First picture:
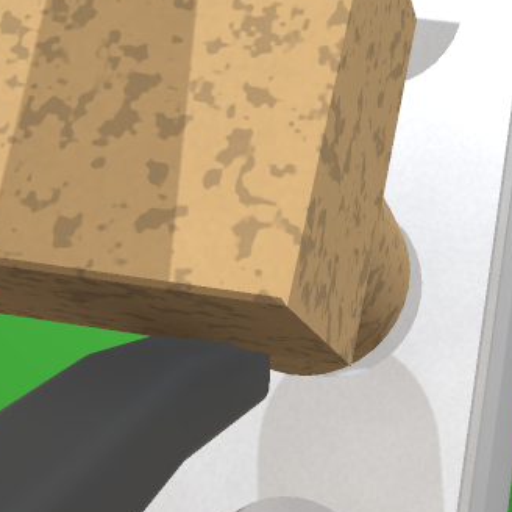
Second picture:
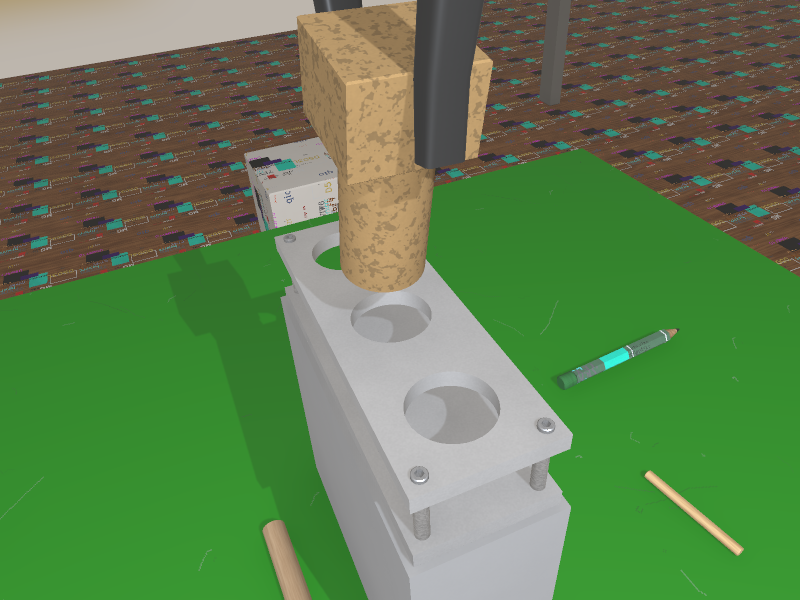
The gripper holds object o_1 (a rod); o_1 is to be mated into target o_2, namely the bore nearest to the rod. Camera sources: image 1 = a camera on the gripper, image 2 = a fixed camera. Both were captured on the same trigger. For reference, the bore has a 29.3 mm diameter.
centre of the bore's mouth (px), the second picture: (391, 315)
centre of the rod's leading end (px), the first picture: (311, 274)
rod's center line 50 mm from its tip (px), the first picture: (209, 158)
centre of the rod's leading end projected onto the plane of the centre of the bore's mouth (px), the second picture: (387, 317)
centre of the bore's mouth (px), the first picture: (332, 285)
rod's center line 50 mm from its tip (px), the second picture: (387, 130)
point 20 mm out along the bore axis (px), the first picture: (305, 278)
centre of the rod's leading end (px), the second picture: (382, 261)
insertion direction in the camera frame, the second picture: [0.05, 0.79, 0.62]
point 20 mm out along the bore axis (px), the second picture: (387, 270)
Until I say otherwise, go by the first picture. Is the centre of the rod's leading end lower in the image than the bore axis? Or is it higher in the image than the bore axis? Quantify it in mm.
0 mm
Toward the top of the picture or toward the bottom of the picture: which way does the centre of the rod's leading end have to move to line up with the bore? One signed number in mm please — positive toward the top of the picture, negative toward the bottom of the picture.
0
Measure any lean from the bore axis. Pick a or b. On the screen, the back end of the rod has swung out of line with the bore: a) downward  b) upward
b
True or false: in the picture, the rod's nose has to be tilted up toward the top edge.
True
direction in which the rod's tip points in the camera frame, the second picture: [-0.05, 0.68, 0.73]
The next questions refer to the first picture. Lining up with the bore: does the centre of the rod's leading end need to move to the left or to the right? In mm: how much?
left, 2 mm
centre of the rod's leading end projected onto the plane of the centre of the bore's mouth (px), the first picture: (343, 282)
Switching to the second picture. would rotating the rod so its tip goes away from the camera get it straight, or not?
no
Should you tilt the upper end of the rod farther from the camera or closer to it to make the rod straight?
farther
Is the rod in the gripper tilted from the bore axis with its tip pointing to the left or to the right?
left
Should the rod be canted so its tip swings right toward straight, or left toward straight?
Right
